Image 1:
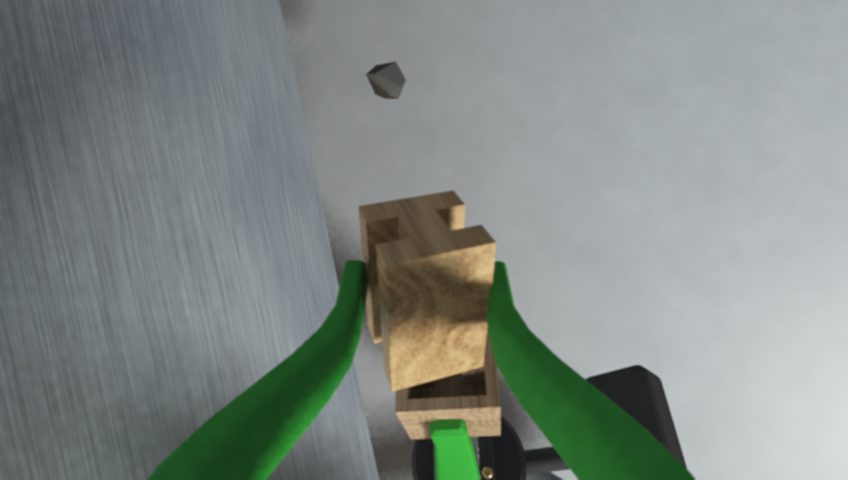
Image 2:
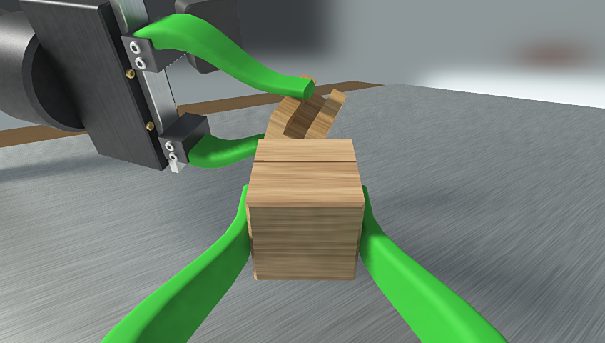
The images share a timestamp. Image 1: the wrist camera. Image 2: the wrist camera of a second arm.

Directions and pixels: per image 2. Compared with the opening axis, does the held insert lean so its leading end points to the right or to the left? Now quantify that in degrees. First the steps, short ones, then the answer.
Leading end at (289, 146)
30 mm back along its center line: (310, 113)
If it were straight, that would be at (291, 118)
The difference has a component of 18.9 px to the right
At about 1.86 px/mm, that's 18.9 / 1.86 = 10.2 mm
Its tail end leans asin(10.2 / 30) = 20° that way, so its leading end points to the left
Answer: 20° left

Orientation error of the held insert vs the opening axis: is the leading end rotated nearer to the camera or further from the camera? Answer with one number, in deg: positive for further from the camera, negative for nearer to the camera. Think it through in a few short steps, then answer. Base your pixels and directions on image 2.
Leading end at (289, 146)
30 mm back along its center line: (310, 113)
If it were straight, that would be at (291, 118)
The difference has a component of 7.3 px nearer to the camera
At about 1.7 px/mm, that's 7.3 / 1.7 = 4.3 mm
Its tail end leans asin(4.3 / 30) = 8° that way, so its leading end points further from the camera
Answer: 8

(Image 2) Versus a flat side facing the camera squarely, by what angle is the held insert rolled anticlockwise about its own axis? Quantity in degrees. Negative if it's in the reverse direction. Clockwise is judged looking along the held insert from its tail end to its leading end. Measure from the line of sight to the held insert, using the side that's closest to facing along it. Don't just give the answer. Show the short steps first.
Across its leading end, its midline runs from (265, 134) to (313, 158)
Square to the camera, that would run from (266, 131) to (312, 161)
So it's rolled about 8° clockwise
Answer: -8

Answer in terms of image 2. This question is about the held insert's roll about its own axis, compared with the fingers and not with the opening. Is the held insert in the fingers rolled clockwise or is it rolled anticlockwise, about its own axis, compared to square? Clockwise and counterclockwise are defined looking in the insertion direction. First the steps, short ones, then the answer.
Across its leading end, its midline runs from (265, 134) to (313, 158)
Square in the fingers, that would run from (264, 141) to (315, 151)
So it's rolled about 20° anticlockwise
Answer: Anticlockwise

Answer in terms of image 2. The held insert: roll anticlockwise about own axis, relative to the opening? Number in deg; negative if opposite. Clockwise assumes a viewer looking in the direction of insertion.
20

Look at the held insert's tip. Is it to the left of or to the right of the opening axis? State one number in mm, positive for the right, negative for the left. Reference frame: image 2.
-7.3

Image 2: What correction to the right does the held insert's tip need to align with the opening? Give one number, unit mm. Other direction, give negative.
7.3

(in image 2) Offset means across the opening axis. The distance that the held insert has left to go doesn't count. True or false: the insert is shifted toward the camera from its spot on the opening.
False

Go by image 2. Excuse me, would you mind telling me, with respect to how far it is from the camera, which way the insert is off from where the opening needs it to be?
Too far from the camera
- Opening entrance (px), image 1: (445, 359)
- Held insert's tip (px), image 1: (422, 344)
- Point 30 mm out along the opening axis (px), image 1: (436, 320)
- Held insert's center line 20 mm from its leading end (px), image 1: (423, 291)
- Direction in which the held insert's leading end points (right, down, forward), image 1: [-0.01, 0.82, 0.57]
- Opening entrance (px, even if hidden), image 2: (305, 177)
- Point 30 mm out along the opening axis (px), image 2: (305, 139)
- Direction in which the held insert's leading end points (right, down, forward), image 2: [-0.35, 0.63, -0.69]
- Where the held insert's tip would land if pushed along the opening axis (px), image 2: (286, 185)
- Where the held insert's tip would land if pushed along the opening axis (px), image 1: (434, 381)

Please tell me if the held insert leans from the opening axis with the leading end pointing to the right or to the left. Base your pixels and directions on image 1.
Left
